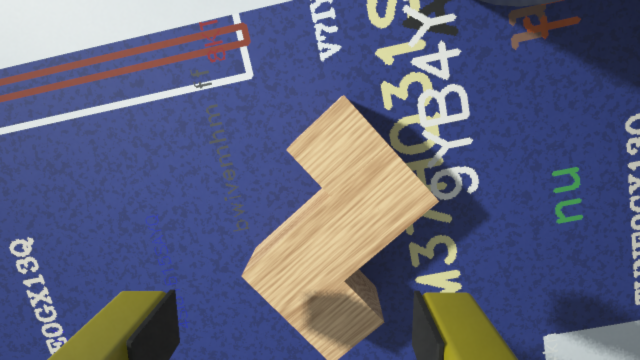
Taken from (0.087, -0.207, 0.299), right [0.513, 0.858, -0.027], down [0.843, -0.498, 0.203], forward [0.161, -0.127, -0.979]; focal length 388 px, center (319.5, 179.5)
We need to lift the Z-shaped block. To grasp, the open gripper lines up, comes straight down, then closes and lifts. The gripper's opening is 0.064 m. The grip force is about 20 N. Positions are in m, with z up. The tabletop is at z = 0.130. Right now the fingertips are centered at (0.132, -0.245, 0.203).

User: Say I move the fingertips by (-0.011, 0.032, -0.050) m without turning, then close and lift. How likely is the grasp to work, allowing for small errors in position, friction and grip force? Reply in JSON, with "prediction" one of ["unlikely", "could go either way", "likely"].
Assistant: {"prediction": "likely"}

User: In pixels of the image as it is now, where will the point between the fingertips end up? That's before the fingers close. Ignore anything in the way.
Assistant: (362, 185)

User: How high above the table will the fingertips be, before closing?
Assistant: 0.024 m
